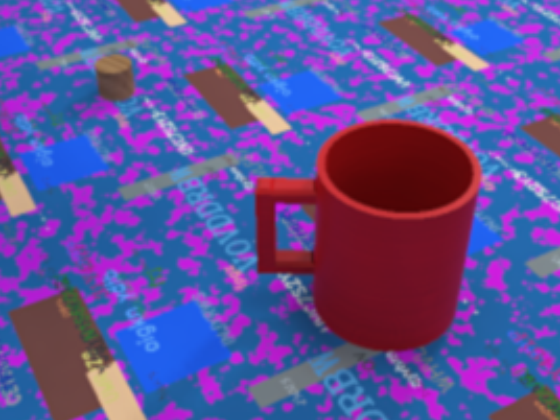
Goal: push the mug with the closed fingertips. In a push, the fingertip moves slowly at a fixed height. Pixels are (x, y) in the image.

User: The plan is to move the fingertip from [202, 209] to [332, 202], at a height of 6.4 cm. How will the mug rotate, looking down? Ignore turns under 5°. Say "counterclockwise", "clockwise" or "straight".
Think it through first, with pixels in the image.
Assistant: In the image, it goes mostly right.
The center of mass is at [377, 243]. Projected to the push's height, it's at [381, 199].
The push's line passes through the center of mass.
Pushing right, through the center of mass, slides it with almost no turn.
Answer: straight
